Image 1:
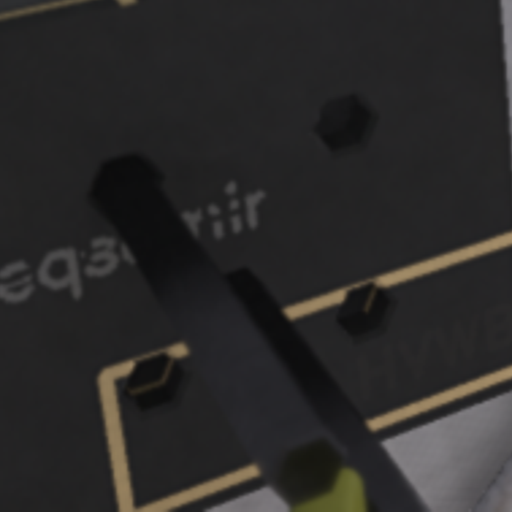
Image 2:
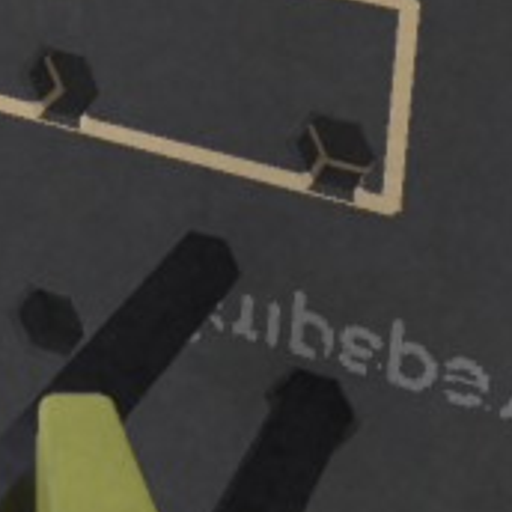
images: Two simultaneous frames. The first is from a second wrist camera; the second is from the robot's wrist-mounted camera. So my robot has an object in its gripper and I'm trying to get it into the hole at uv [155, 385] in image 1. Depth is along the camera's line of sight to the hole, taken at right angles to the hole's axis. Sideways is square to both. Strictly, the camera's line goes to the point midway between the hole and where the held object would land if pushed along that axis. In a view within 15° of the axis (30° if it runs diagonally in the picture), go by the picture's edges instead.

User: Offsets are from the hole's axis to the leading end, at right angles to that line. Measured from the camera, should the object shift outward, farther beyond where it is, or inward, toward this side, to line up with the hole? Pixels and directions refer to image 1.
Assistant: Outward
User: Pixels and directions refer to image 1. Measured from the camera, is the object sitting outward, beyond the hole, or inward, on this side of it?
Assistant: Inward
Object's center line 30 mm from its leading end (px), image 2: (22, 478)
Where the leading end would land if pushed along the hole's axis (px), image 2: (223, 241)
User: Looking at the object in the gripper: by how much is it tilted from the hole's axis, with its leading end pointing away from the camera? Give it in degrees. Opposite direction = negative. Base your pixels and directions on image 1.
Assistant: -4
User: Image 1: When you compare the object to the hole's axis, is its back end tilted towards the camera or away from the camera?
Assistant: Away
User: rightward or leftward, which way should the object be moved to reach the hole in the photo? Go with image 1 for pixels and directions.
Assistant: leftward
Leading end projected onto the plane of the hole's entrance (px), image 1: (222, 274)
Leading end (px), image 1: (234, 291)
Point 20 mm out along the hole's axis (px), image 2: (243, 294)
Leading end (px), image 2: (207, 263)
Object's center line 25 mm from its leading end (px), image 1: (349, 457)
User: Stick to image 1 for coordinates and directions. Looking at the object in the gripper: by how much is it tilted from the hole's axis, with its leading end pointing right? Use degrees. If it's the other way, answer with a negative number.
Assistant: 0
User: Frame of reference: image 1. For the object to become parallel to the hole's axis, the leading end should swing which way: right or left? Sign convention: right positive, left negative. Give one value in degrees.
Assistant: 0
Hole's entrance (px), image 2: (333, 156)
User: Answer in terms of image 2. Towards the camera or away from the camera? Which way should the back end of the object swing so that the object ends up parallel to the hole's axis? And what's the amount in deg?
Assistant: Away, 3°
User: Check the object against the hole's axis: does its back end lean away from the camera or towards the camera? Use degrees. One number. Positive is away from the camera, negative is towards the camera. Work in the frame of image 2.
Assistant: -3
